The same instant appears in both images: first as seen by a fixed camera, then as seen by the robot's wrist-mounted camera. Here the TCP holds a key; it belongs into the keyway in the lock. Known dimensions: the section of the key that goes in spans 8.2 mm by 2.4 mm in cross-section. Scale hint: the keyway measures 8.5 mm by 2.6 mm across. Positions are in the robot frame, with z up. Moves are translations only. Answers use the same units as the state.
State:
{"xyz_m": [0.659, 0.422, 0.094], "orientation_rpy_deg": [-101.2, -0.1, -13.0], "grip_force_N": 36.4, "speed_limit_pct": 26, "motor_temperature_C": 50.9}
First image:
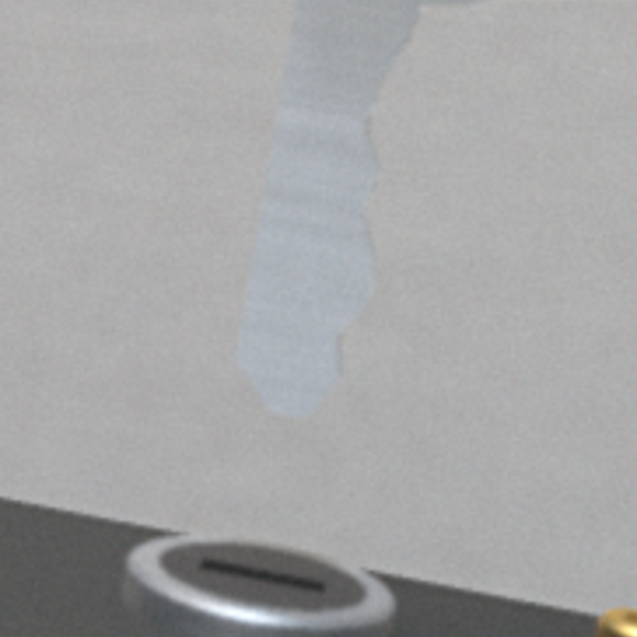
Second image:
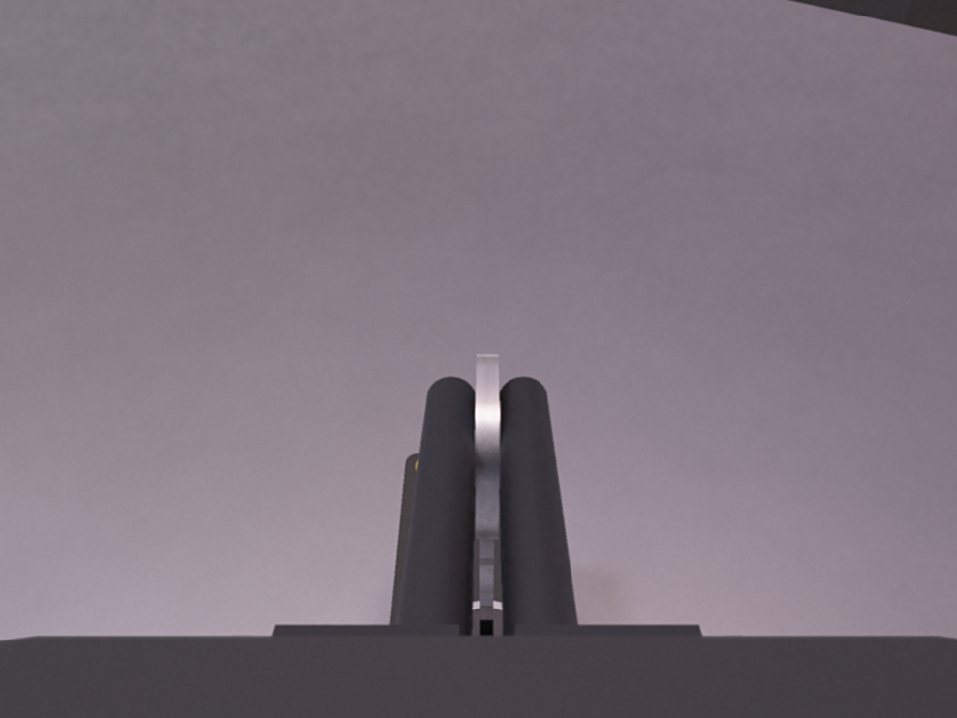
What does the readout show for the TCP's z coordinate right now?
0.094
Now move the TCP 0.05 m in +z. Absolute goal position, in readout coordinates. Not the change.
[0.659, 0.422, 0.144]
